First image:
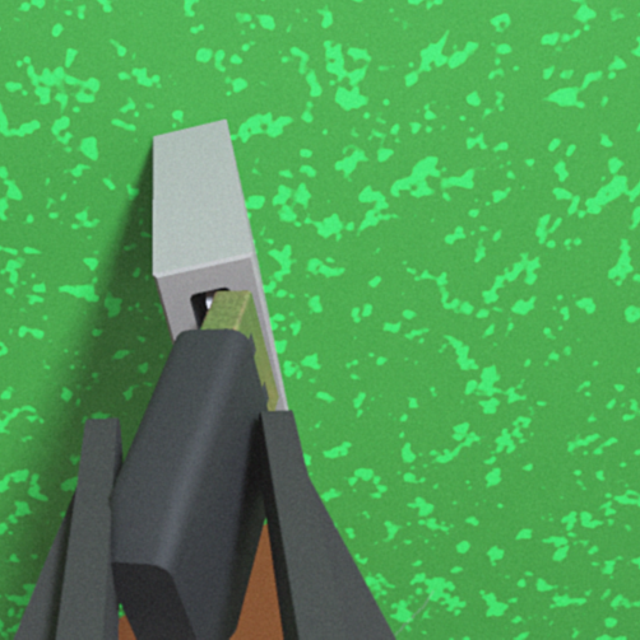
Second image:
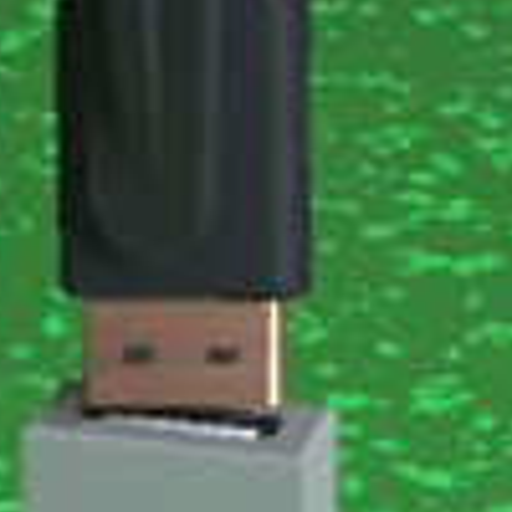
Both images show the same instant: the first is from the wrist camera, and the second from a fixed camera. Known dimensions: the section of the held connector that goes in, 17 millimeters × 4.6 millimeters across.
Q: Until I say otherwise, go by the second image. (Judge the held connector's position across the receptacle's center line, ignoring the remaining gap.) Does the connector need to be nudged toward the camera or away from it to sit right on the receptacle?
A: Away from it
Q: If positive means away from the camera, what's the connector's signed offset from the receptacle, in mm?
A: -3.4 mm
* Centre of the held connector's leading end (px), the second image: [187, 405]
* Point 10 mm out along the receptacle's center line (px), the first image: [229, 395]
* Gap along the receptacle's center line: 2.5 mm
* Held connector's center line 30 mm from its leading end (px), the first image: [183, 540]
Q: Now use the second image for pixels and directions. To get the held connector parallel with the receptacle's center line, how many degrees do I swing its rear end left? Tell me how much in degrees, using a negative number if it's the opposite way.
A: -1
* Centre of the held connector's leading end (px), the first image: [248, 346]
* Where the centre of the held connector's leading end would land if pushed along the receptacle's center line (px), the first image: [246, 335]
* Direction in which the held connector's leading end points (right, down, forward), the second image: [0.00, 0.98, 0.19]
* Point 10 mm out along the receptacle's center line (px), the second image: [180, 308]
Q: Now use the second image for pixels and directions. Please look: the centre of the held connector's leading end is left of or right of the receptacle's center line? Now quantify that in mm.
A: Right, 0.6 mm
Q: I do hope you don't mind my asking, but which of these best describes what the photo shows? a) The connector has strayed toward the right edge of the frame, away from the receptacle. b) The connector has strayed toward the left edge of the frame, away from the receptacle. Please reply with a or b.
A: a
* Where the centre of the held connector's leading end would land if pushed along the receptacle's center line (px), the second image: [188, 432]
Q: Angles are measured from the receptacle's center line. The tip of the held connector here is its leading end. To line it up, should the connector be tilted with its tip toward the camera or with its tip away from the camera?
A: Tilt it 19° with its tip away from the camera.
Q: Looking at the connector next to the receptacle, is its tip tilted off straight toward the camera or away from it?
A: Its tip is tilted off toward the camera.
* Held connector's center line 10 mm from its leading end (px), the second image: [185, 287]
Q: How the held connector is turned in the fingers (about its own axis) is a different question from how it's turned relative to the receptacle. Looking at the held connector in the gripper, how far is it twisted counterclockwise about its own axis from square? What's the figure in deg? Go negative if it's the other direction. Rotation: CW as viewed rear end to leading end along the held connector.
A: 12
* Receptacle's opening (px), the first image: [224, 350]
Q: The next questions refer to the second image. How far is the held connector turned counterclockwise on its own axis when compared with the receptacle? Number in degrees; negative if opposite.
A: 0
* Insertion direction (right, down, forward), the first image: [0.01, -0.47, 0.88]
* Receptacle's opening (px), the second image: [180, 417]
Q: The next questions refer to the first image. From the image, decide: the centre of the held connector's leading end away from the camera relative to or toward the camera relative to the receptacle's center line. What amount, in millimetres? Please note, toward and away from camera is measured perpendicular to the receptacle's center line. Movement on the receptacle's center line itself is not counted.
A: Toward, 1.8 mm
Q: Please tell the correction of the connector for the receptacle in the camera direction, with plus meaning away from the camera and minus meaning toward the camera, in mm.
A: +1.8 mm
